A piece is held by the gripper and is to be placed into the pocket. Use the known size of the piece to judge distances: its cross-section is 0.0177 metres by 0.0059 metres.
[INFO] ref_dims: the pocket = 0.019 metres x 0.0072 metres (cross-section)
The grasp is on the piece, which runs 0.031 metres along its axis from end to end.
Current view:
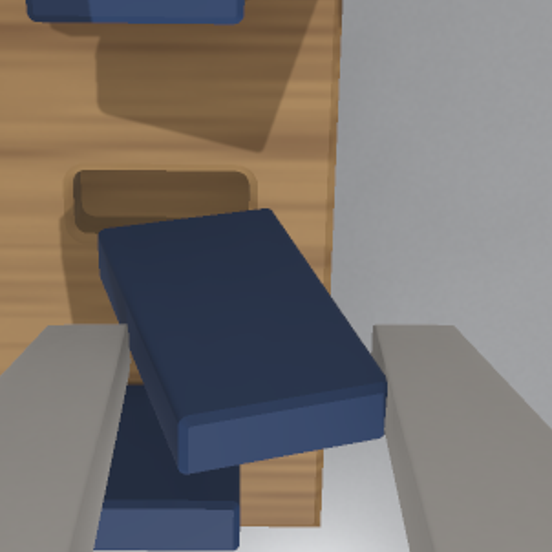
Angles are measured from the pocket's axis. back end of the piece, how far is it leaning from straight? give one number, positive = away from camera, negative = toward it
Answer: +8°
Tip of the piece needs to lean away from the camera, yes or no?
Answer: Yes
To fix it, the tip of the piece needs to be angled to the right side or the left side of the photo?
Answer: It needs to be angled to the right side.
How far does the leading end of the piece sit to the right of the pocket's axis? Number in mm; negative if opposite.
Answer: 3.2
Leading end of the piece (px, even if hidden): (185,241)
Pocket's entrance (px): (160,205)
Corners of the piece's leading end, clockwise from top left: (102,231), (265,210), (263,250), (104,272)
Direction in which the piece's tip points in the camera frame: [-0.30, -0.56, 0.77]
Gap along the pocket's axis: 11.7 mm
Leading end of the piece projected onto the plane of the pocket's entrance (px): (190,205)
